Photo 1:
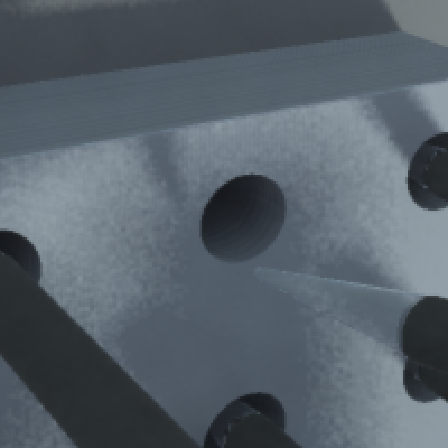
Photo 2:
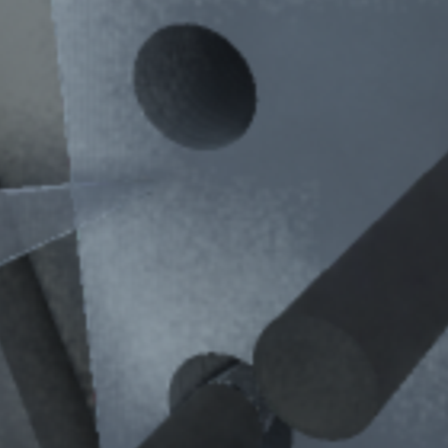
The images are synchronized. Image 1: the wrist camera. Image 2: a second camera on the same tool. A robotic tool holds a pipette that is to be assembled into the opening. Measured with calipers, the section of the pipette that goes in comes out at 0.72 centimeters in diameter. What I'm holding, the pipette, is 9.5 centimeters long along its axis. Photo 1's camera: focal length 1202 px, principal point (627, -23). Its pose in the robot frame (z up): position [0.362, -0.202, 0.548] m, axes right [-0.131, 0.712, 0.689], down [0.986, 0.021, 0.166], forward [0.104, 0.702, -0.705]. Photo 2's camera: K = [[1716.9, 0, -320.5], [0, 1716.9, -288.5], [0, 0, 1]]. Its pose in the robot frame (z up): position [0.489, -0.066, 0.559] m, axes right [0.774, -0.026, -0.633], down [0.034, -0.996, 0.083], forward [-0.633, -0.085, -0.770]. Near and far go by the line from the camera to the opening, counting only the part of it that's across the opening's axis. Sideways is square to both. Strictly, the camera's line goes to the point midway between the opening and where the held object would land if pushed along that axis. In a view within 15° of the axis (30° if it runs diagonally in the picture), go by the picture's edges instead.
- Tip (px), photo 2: (147, 185)
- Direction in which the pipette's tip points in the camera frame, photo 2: [0.72, 0.05, 0.69]
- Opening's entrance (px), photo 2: (193, 86)
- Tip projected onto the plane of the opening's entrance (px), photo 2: (211, 141)
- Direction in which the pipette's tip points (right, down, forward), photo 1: [-0.79, -0.05, 0.62]

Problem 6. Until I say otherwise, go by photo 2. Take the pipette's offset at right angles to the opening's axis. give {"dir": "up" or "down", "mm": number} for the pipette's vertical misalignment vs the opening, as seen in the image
{"dir": "down", "mm": 5.3}

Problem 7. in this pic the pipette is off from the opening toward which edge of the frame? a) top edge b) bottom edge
b
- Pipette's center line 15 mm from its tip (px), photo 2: (57, 209)

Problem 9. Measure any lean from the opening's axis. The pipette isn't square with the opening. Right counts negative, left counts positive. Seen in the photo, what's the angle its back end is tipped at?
7°

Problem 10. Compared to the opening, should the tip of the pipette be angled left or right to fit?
Left.

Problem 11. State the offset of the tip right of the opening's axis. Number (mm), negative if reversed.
2.0

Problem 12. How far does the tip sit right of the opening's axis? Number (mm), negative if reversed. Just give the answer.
2.0
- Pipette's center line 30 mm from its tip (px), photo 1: (413, 324)
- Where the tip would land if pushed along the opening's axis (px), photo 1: (207, 235)
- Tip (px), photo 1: (258, 272)

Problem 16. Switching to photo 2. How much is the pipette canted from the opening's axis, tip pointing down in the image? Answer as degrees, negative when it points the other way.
7
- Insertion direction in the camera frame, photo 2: [0.63, -0.08, 0.77]
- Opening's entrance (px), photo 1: (244, 218)
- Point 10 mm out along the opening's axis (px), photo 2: (152, 112)
